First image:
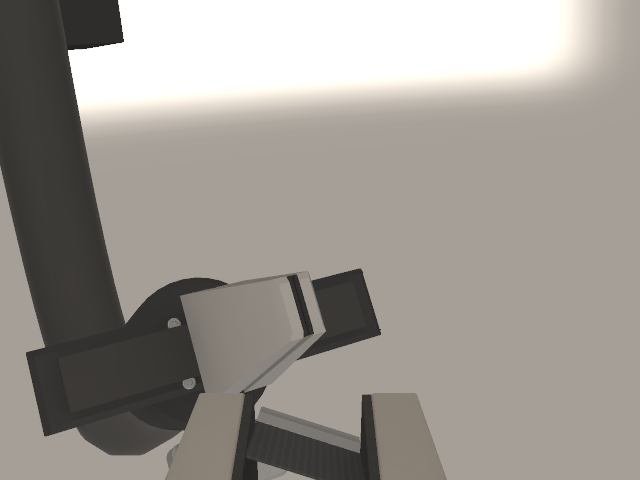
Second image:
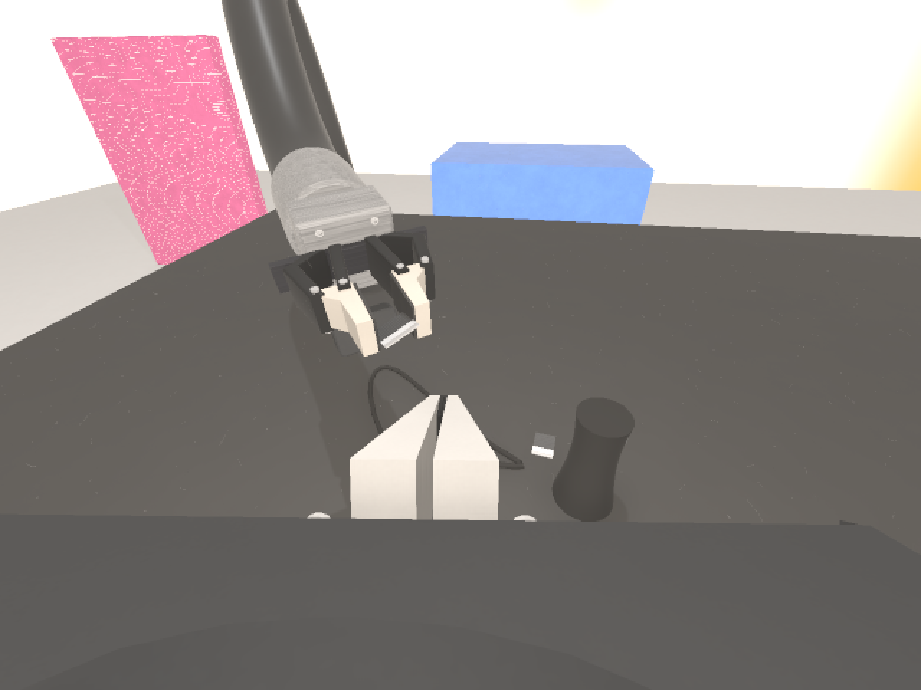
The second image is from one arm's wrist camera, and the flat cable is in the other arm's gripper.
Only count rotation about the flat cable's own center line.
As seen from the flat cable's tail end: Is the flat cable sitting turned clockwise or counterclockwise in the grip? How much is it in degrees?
clockwise, 17.5 deg

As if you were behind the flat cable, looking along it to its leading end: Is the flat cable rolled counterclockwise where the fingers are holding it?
no

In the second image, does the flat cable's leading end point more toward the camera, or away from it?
toward
